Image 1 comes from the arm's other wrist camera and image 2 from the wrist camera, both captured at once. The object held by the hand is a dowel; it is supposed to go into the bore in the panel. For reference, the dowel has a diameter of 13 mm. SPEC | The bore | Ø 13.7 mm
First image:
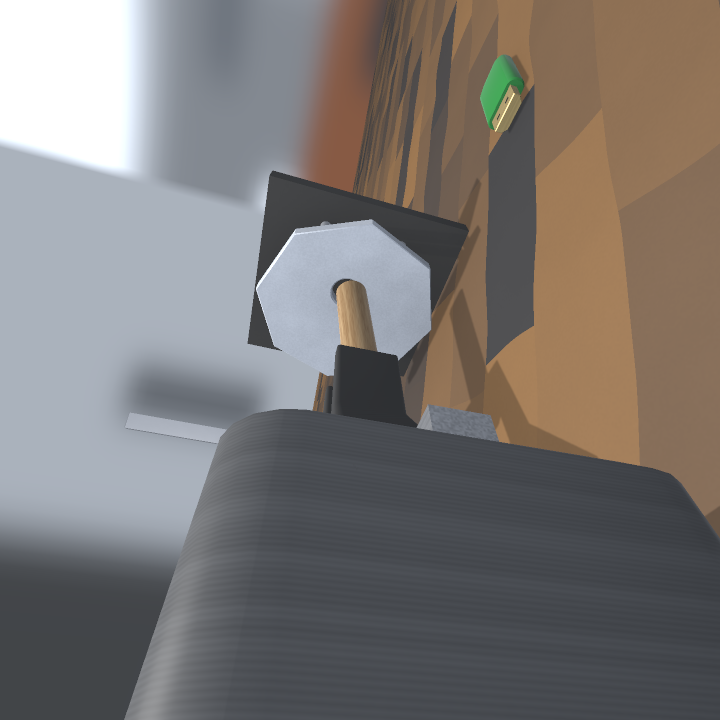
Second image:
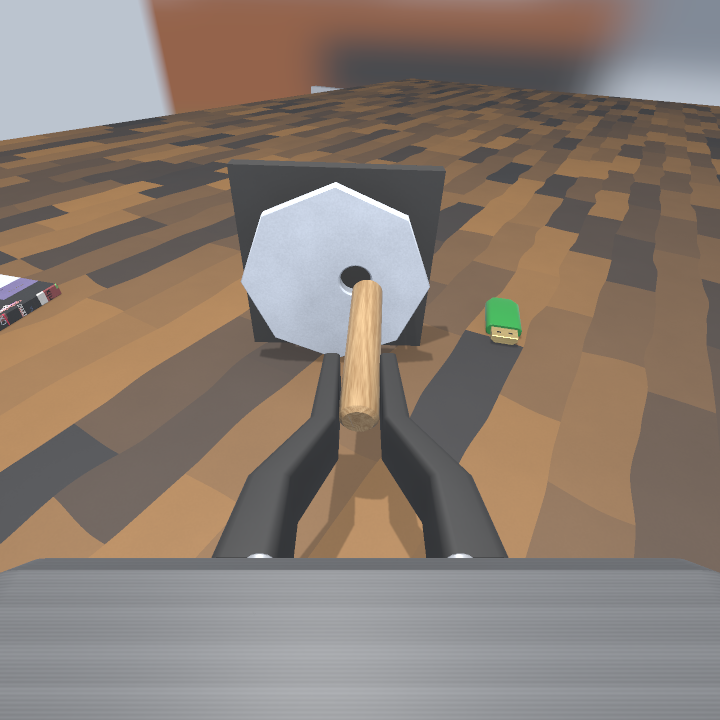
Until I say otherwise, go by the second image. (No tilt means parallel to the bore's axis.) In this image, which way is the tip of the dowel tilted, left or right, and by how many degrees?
Right, 3 degrees
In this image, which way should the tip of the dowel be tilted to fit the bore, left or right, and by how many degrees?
Left, 3 degrees
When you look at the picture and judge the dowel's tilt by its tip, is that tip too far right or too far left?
The tip is too far right.
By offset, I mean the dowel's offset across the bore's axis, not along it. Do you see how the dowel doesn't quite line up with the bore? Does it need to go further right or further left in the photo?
It needs to go further left.
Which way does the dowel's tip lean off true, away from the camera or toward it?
Toward
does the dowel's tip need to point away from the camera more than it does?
yes
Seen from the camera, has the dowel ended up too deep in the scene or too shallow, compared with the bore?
Too deep
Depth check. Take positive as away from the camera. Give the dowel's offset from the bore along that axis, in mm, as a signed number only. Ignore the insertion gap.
+1
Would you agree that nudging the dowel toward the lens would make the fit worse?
No
